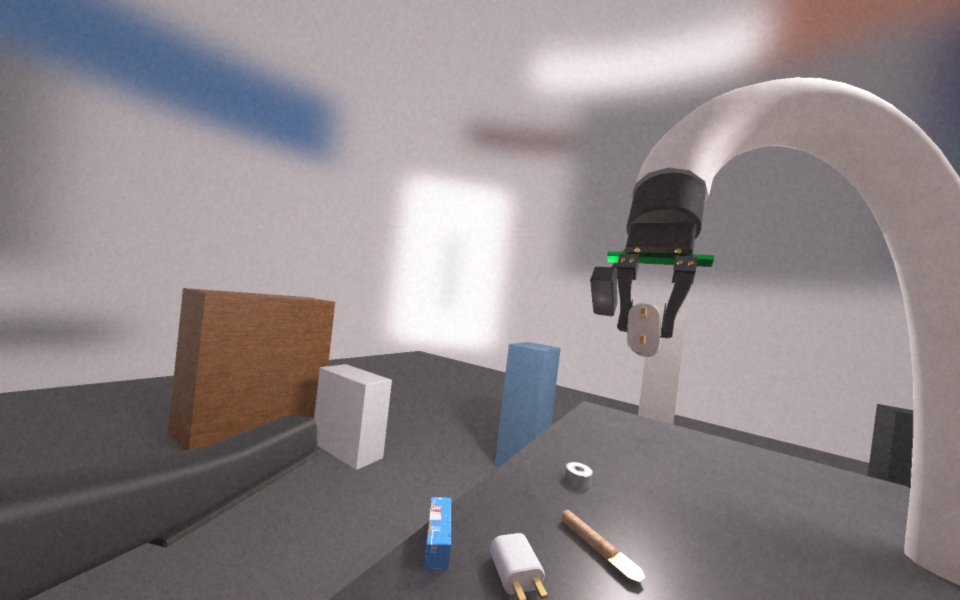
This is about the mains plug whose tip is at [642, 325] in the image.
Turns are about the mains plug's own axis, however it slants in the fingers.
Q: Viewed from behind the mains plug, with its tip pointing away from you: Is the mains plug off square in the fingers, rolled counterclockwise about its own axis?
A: No
